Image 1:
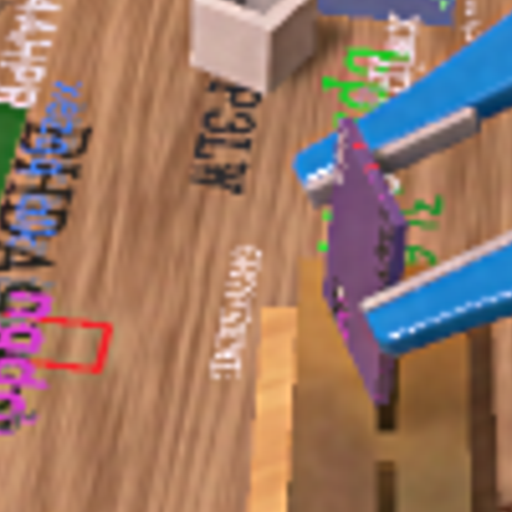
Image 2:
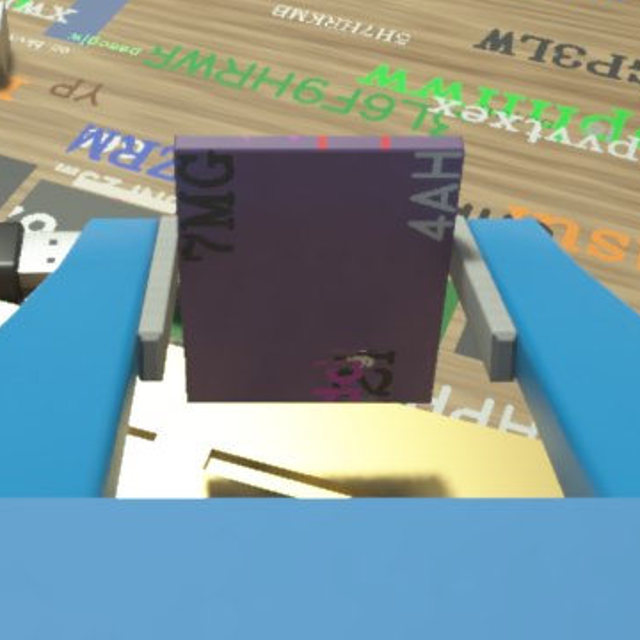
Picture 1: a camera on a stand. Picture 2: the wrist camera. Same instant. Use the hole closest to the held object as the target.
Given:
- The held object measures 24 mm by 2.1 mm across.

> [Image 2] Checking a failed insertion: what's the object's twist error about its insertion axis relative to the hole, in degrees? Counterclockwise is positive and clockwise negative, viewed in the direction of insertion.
19.0°
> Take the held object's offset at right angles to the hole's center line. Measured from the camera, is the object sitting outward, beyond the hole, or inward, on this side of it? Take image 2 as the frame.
Outward
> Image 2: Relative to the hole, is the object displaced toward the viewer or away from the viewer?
Away from the viewer
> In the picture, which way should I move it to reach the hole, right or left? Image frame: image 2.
right
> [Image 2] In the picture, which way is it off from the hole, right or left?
left
